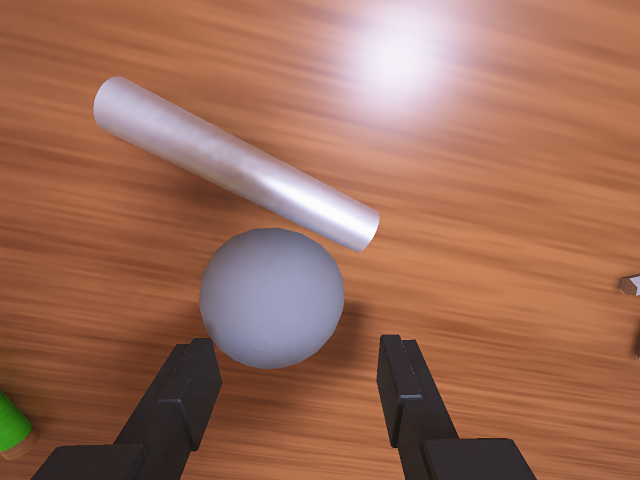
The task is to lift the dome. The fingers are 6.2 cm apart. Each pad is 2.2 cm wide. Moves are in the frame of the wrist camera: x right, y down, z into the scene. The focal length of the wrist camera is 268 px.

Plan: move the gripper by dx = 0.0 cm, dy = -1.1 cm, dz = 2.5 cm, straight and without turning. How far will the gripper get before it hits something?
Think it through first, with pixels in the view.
Path of the gripper's tip: [297, 360] to [301, 313]
Height above the table: 3.8 cm to 1.0 cm
After 0.7 cm, a finger hits the dome at [219, 332].
Answer: About 0.7 cm
